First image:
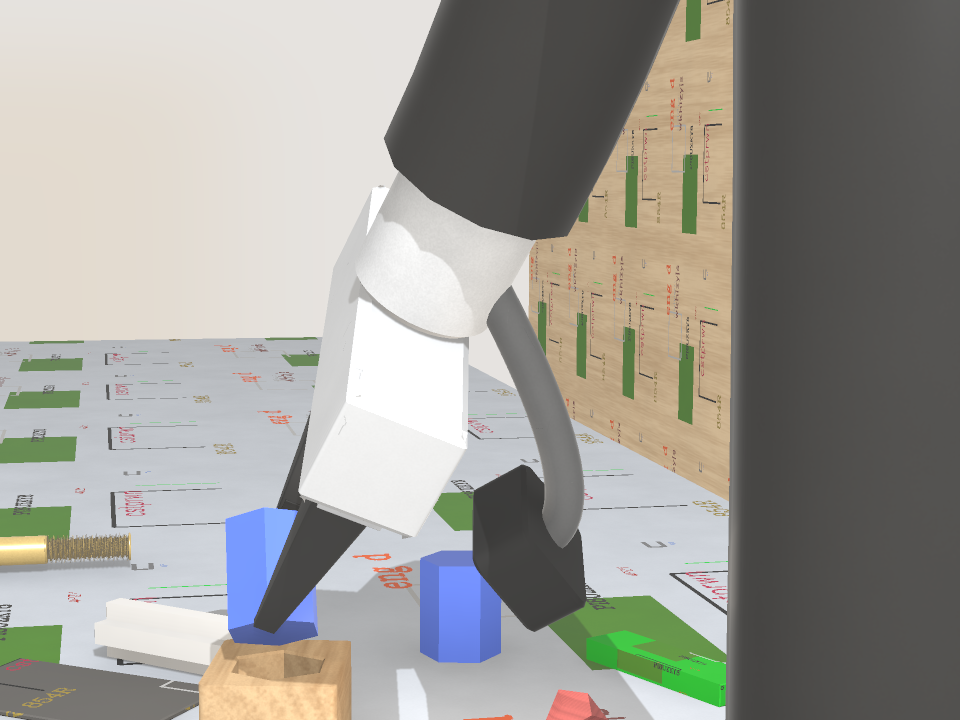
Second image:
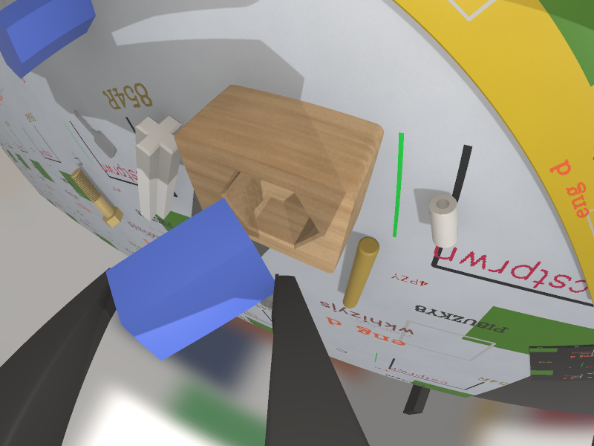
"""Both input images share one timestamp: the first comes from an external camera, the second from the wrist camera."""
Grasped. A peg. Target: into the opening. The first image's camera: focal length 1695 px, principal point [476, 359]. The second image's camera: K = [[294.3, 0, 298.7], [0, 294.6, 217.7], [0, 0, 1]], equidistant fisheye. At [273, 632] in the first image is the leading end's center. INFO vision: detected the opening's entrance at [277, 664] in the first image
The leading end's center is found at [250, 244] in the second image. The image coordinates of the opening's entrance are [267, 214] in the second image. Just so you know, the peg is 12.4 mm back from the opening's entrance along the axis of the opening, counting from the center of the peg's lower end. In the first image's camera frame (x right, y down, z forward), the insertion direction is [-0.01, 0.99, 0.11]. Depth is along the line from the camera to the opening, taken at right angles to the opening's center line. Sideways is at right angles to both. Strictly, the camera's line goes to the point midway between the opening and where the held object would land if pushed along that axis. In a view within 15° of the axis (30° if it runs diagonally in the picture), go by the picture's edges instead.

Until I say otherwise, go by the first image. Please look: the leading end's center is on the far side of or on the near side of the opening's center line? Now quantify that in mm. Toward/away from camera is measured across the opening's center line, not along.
Far side, 0.2 mm

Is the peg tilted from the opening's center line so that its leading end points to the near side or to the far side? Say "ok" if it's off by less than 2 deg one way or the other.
Near side

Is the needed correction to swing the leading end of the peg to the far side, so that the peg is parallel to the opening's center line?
Yes

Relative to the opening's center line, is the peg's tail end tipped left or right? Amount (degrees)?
Left, 1.6 deg

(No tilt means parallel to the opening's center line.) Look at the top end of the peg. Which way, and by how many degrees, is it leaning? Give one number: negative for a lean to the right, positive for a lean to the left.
+1.6°

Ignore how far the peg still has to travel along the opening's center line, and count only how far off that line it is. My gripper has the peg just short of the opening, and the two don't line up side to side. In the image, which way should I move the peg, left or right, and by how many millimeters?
Right, 1.2 mm
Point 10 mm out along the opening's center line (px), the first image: [277, 639]
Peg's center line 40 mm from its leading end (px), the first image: [270, 533]
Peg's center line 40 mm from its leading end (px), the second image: [150, 305]
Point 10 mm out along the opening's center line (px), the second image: [253, 236]
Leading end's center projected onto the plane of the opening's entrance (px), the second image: [268, 216]
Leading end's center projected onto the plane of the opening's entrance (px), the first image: [273, 664]
